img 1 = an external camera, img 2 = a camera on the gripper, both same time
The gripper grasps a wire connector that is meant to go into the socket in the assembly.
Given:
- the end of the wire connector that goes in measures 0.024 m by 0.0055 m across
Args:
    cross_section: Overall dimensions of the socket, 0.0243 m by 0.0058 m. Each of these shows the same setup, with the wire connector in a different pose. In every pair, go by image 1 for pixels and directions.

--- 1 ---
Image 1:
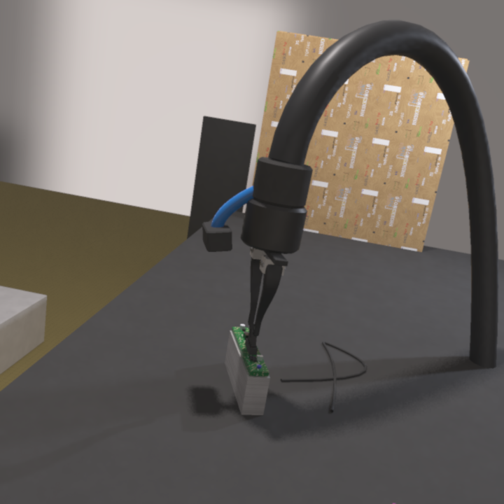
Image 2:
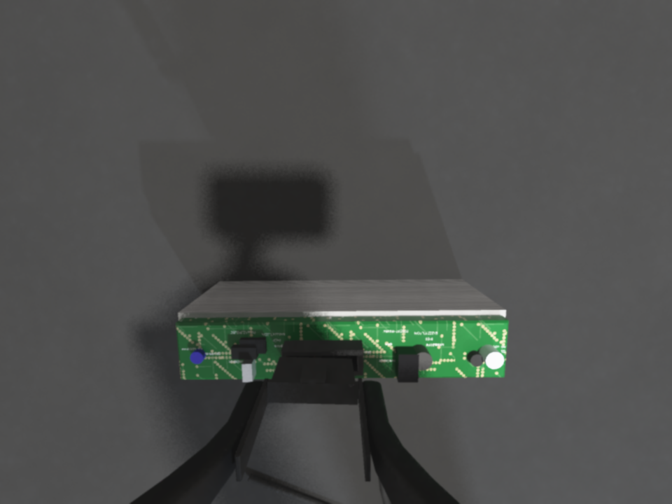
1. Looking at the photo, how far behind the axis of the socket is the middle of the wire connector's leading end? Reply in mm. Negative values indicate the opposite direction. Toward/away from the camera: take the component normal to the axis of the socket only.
-2.2
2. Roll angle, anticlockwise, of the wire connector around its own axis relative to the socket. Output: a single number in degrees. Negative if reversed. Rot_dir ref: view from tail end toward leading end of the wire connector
-3
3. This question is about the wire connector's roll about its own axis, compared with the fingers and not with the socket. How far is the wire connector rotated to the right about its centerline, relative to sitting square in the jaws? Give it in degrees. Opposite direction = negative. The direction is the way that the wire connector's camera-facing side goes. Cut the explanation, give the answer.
-3
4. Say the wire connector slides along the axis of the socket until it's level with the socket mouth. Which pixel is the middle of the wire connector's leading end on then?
[251, 343]
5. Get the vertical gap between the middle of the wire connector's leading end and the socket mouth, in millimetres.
1.6

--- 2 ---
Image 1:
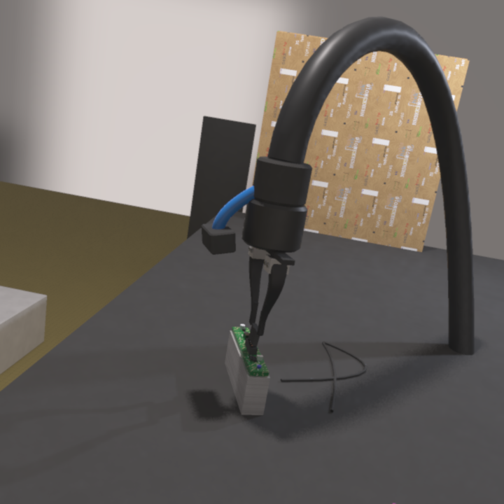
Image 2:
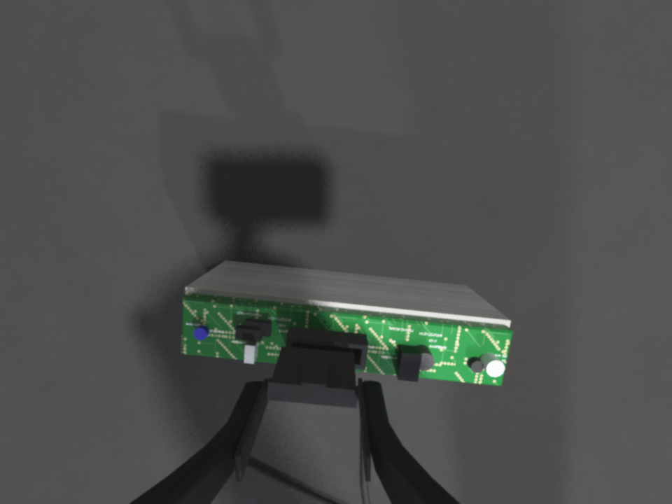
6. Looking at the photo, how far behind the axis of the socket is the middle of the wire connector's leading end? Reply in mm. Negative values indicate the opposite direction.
-2.7
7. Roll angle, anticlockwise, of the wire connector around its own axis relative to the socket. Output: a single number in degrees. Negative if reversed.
0
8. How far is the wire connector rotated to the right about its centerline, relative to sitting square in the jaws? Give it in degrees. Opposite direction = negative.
-6
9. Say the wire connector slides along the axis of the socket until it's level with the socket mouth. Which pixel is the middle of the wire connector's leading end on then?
[252, 344]
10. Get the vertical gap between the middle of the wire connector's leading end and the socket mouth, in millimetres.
2.7

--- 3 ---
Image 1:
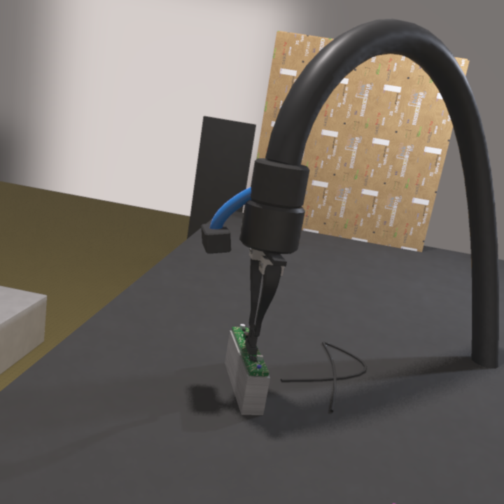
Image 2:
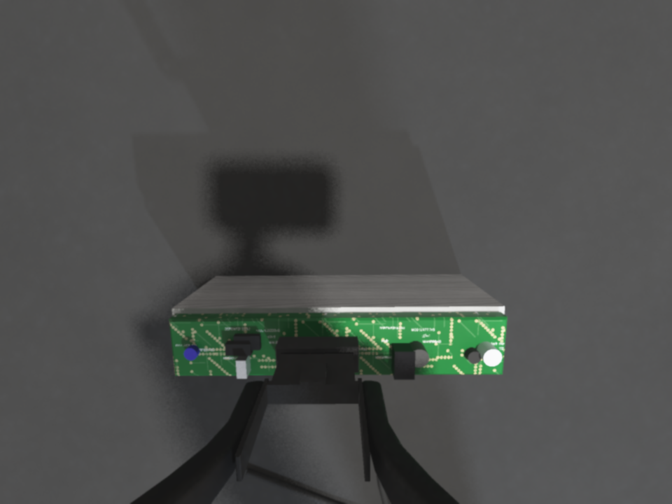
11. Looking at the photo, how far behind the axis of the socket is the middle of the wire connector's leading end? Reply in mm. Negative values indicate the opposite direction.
0.0
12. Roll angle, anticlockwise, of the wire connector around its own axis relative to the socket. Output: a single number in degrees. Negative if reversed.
0
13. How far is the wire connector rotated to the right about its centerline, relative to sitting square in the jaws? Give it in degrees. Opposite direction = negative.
0
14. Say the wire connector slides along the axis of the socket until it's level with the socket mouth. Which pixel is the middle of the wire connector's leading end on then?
[251, 343]
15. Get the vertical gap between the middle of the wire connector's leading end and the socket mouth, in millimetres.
0.2

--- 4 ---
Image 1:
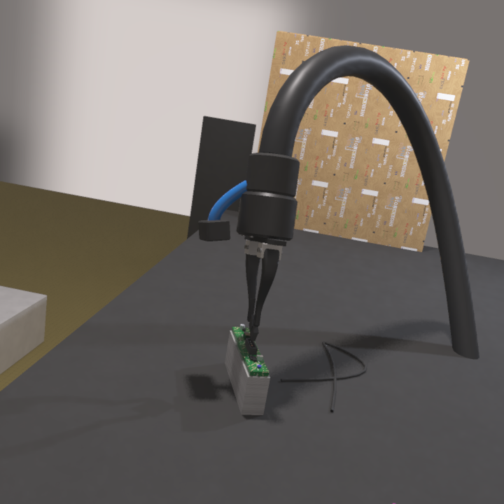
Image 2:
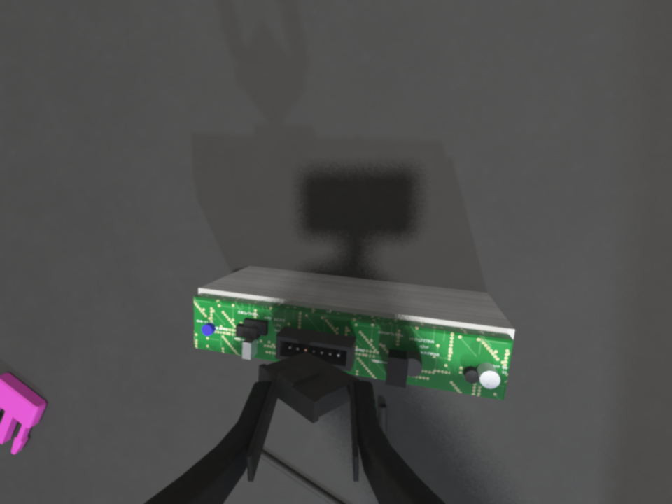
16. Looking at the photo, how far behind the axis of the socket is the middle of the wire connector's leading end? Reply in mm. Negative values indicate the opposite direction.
9.0
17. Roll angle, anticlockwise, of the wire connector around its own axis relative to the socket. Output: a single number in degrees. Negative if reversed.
1
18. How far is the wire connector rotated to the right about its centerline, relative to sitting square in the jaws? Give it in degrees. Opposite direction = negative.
-7
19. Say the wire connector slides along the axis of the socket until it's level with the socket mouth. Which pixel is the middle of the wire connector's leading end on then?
[250, 339]
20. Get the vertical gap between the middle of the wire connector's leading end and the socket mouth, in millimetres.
9.5
